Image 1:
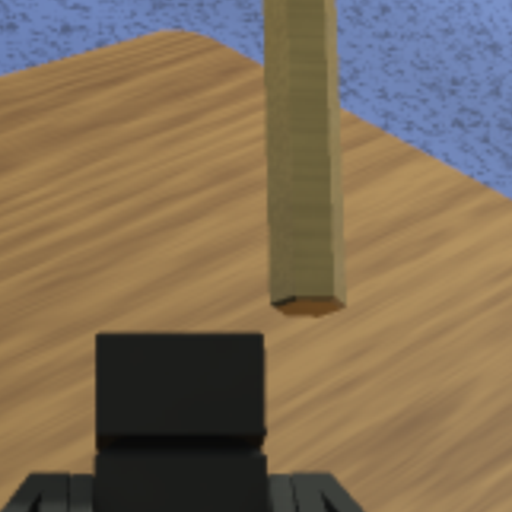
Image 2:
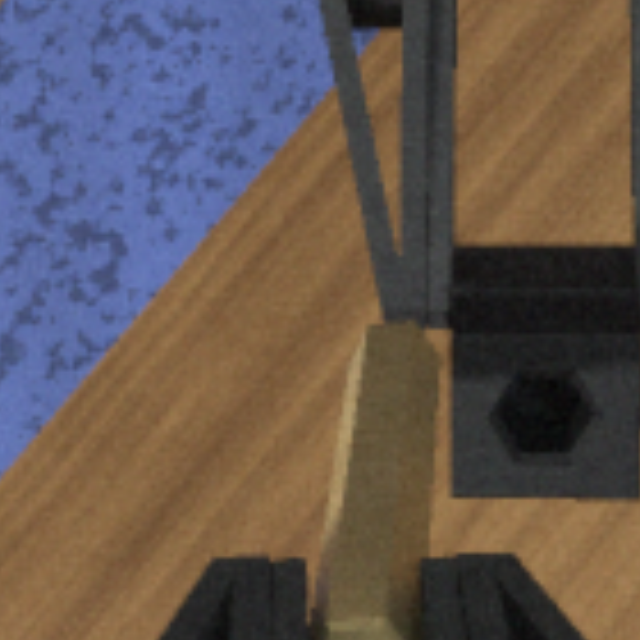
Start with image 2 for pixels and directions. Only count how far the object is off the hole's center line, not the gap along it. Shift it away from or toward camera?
Away

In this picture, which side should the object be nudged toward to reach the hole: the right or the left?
It should be nudged toward the right.

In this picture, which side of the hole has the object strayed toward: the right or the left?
It has strayed toward the left.

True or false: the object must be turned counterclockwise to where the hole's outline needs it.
False

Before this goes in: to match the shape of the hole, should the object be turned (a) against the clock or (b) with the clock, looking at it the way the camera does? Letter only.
b
